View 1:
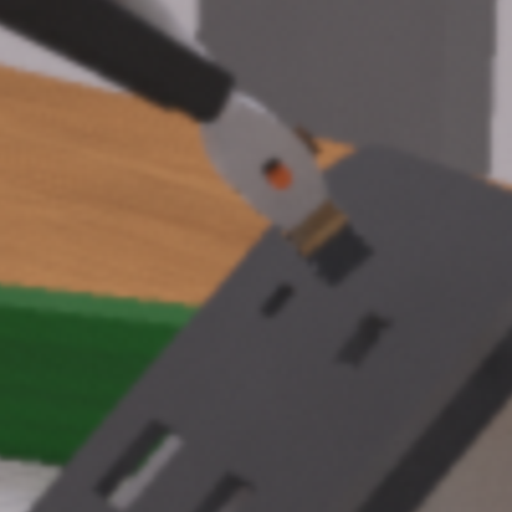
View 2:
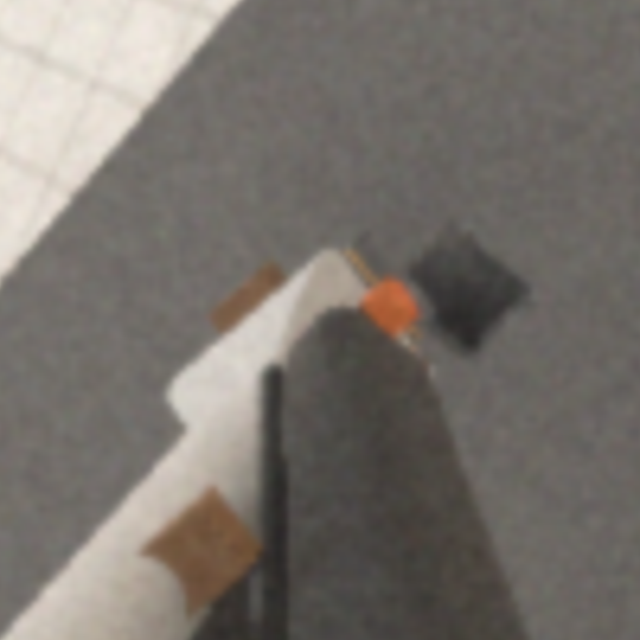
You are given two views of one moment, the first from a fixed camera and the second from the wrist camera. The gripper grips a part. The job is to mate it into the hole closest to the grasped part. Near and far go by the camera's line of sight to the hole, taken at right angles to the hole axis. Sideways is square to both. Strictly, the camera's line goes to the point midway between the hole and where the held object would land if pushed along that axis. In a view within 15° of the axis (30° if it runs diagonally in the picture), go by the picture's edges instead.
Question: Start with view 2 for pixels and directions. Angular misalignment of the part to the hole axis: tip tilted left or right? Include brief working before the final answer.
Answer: Tip at (365, 300)
30 mm back along its center line: (241, 457)
If it were straight, that would be at (296, 505)
The difference has a component of 65.0 px left
At about 19.12 px/mm, that's 65.0 / 19.12 = 3.4 mm
Its back end leans asin(3.4 / 30) = 7° that way, so its tip points right
=> right
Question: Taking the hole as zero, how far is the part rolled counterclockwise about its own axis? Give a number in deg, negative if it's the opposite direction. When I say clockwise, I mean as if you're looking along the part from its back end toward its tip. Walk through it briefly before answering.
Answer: Across its tip, its midline runs from (332, 259) to (399, 342)
Matched to the hole, that would run from (327, 264) to (404, 337)
So it's rolled about 8° clockwise
=> -8
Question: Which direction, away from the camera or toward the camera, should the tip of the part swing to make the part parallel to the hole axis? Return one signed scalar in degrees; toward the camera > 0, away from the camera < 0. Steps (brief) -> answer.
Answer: Tip at (365, 300)
30 mm back along its center line: (241, 457)
If it were straight, that would be at (296, 505)
The difference has a component of 26.1 px toward the camera
At about 18.08 px/mm, that's 26.1 / 18.08 = 1.4 mm
Its back end leans asin(1.4 / 30) = 3° that way, so its tip points away from the camera
=> 3
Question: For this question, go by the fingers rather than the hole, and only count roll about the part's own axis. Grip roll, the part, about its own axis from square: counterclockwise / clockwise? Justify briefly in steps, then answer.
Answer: Across its tip, its midline runs from (332, 259) to (399, 342)
Square in the fingers, that would run from (327, 264) to (404, 337)
So it's rolled about 8° clockwise
=> clockwise
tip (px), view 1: (345, 264)
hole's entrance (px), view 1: (361, 339)
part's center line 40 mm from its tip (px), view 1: (152, 25)
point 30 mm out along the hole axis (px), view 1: (198, 184)
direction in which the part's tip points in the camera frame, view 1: [0.61, 0.71, 0.37]
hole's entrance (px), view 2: (460, 295)
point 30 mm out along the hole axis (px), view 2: (420, 486)
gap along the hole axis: 7.3 mm
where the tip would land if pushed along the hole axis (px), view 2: (378, 264)
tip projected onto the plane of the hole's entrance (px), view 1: (384, 301)
